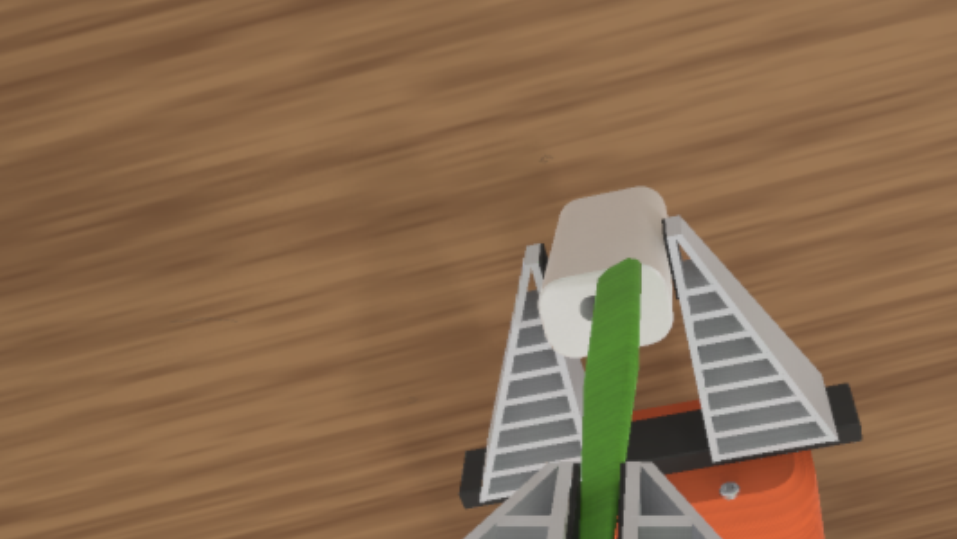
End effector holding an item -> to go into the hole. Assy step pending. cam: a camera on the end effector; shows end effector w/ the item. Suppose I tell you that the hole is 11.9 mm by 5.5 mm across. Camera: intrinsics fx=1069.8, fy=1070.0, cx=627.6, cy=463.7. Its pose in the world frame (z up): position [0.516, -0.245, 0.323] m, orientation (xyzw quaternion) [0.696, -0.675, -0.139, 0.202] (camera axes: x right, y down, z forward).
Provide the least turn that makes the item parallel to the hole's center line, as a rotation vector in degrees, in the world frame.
[0, 0, 0]
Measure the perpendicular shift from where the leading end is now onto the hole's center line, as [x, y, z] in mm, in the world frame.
[-8.4, 2.0, -0.6]
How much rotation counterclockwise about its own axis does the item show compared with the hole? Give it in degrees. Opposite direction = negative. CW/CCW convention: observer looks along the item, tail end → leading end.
18
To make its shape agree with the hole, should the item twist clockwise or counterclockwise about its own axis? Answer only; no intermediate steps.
Clockwise
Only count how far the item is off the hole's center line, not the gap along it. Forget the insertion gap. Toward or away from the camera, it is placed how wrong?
Too much toward the camera
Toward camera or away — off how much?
8.5 mm toward the camera.
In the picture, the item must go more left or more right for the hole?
More left
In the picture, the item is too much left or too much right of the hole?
Too much right
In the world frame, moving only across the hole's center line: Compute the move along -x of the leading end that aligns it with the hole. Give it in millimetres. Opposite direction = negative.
8.4
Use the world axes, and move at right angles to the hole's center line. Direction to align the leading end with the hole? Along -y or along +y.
+y
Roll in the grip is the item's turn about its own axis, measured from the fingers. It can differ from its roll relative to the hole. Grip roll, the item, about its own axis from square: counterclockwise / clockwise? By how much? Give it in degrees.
Counterclockwise, 29°
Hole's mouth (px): (608, 305)
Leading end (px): (620, 267)
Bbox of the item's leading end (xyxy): [607, 258, 633, 276]
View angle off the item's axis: 20°
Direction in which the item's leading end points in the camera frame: [0.02, -0.51, 0.86]
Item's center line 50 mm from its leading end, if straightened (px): (610, 377)
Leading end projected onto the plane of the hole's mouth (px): (620, 266)
